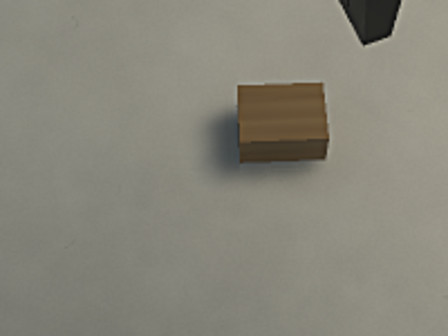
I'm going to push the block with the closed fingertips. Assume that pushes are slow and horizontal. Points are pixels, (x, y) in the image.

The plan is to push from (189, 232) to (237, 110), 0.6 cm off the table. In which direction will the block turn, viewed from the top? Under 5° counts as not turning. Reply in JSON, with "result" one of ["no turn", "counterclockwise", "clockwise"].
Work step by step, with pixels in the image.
In the image, it goes mostly up.
The center of mass is at (281, 122).
The push's line passes left of the center of mass.
Pushing up, left of the center of mass, turns it clockwise.
Answer: {"result": "clockwise"}
